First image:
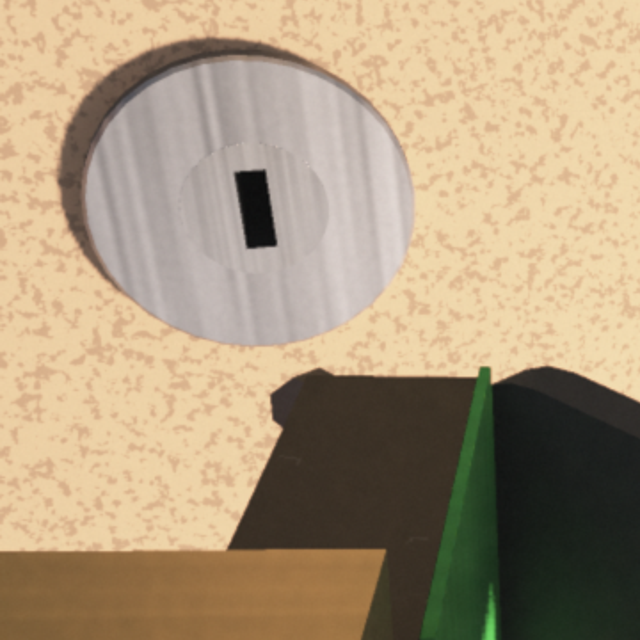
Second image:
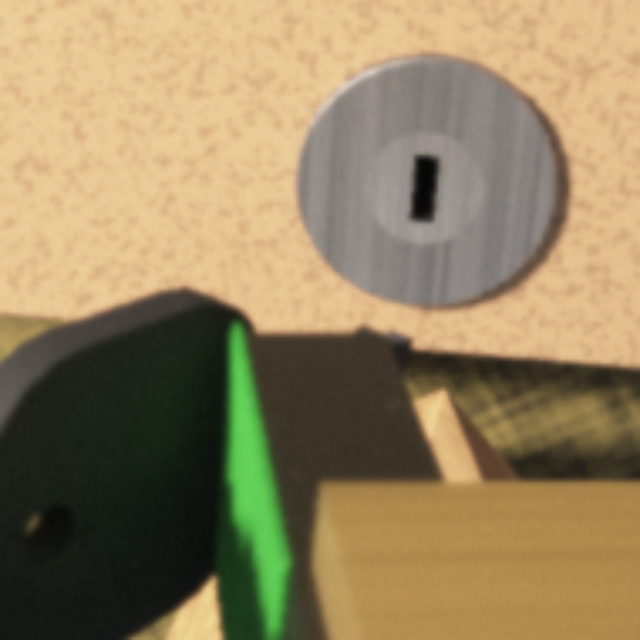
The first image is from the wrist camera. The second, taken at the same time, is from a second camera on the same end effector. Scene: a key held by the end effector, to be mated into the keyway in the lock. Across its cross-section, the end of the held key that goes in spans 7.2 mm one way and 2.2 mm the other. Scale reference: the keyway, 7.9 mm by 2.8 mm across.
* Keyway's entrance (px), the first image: [256, 209]
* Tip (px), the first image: [284, 402]
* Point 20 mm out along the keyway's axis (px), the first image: [262, 291]
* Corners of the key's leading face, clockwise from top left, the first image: [269, 394], [295, 384], [298, 410], [272, 420]
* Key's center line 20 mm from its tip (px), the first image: [476, 505]
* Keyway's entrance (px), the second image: [424, 189]
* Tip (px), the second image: [401, 346]
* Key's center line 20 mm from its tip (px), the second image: [241, 423]
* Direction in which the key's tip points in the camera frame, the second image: [0.64, -0.28, 0.72]
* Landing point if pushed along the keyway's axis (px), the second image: [416, 188]
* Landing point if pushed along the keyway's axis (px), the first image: [265, 208]
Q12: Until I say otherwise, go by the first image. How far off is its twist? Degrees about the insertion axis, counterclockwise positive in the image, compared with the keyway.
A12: -2
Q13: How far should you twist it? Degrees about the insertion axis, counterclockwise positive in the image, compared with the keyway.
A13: +2
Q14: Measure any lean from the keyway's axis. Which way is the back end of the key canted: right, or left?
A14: It's canted right.
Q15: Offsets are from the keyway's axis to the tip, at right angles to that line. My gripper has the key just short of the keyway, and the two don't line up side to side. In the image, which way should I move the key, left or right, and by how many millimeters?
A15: Left, 0.9 mm
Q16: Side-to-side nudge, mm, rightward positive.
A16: -0.9 mm
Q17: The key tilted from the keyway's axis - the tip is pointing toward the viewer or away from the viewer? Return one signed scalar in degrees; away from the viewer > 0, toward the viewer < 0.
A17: 0
